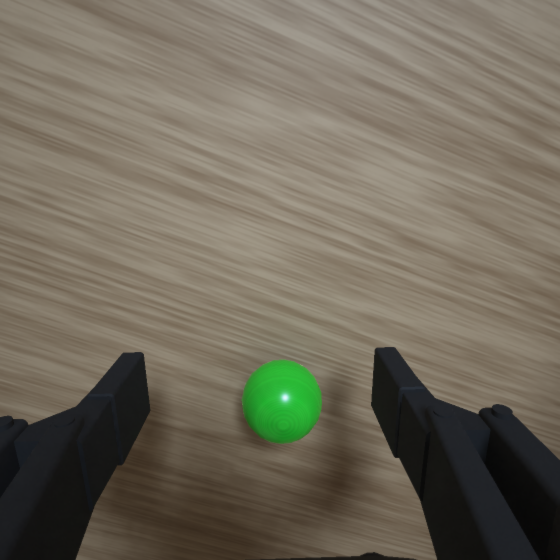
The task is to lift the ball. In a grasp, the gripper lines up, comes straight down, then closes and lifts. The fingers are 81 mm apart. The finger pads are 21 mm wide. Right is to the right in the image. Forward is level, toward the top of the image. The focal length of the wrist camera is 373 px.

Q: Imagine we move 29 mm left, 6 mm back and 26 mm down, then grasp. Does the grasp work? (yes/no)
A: no
